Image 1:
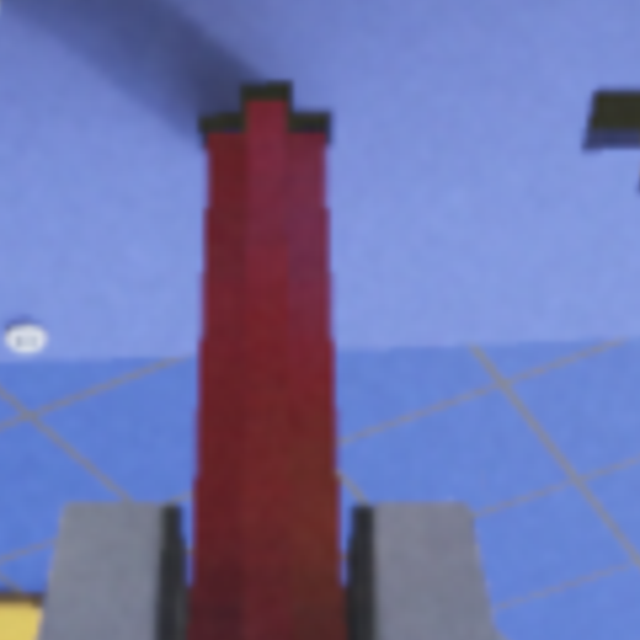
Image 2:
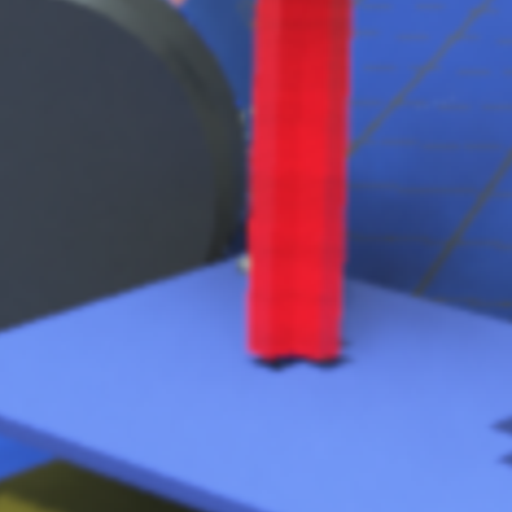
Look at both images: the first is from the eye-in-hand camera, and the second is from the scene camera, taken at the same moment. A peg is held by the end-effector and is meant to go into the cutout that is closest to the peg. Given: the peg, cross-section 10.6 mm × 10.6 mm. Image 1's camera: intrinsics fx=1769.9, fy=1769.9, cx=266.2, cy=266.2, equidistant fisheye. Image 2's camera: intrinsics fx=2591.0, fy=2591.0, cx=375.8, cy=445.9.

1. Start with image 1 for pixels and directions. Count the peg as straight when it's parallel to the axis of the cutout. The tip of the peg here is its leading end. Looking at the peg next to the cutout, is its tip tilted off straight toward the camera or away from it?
Its tip is tilted off away from the camera.

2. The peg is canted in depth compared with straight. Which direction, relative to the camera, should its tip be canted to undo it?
Toward the camera

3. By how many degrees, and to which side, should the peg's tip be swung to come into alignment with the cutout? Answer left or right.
2.5 degrees, left

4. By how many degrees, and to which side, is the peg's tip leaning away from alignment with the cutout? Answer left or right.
2.5 degrees, right

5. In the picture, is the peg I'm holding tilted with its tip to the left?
No

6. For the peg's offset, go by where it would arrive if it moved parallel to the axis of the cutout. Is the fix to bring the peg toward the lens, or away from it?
Toward the lens, 1.4 mm.
